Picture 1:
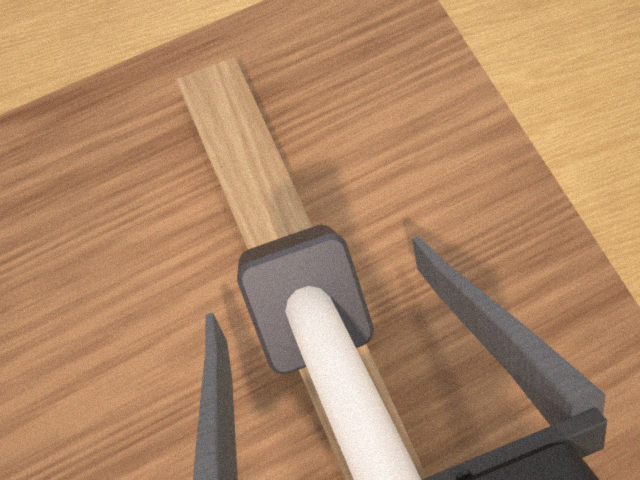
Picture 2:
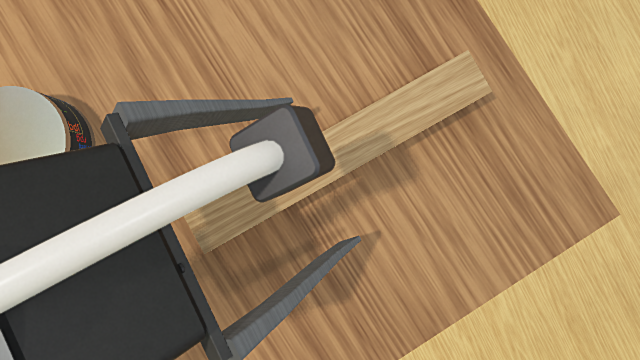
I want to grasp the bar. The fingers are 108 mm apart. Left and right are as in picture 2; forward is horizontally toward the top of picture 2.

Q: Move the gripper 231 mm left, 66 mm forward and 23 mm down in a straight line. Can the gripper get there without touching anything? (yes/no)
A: no
